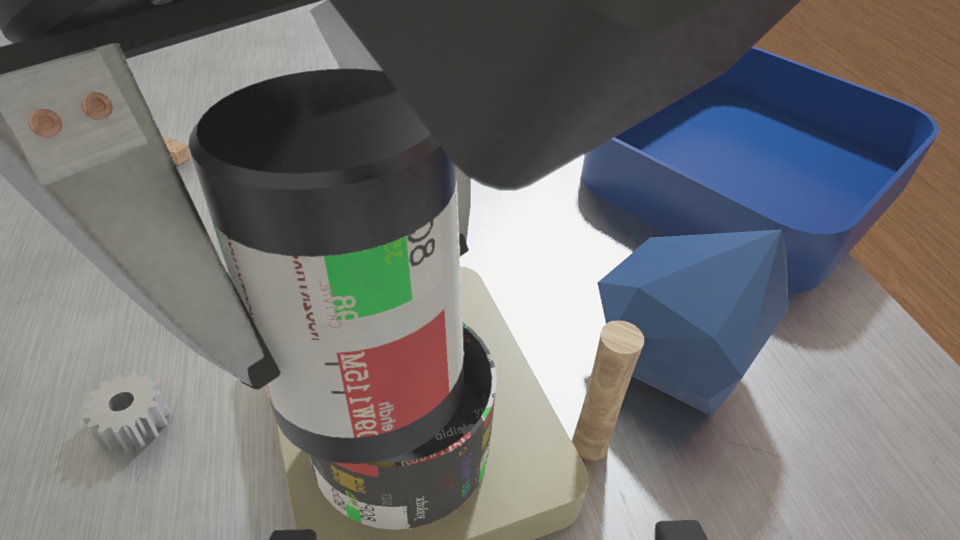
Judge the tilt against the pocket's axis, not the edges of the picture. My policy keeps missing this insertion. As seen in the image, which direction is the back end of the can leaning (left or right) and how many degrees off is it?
Left, 2.3 degrees
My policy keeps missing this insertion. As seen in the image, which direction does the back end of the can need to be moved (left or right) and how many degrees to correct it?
Right, 2.3 degrees
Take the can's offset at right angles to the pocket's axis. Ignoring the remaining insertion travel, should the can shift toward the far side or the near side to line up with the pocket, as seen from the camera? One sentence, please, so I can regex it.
It should shift toward the far side.
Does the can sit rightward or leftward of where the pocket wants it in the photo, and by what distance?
Leftward, 8 mm
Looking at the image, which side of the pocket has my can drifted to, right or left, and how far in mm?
Left, 8 mm
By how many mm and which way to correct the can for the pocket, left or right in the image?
8 mm right
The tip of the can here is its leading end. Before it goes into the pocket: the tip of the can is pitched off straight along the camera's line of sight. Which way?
Toward the lens
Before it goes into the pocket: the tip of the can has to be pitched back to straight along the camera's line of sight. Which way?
Away from the lens
